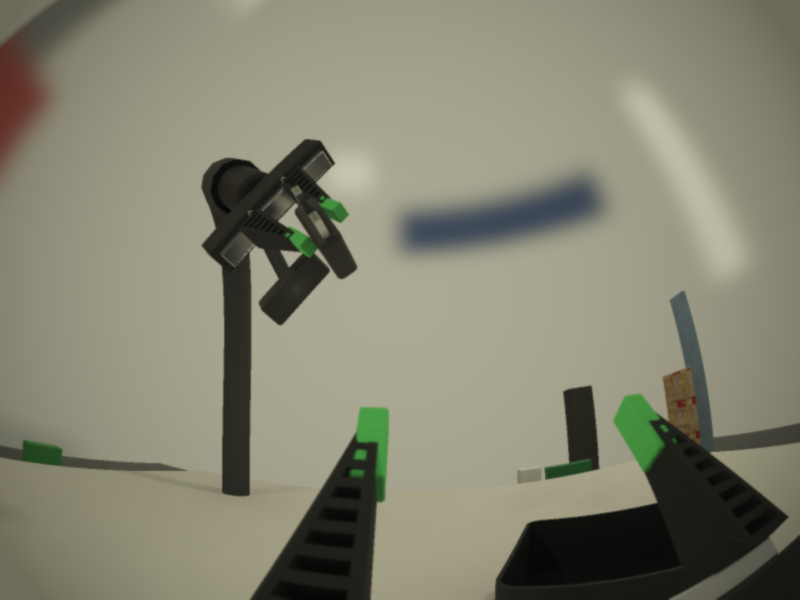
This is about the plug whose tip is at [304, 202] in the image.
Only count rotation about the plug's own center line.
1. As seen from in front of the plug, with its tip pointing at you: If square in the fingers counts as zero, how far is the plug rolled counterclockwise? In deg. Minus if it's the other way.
-16
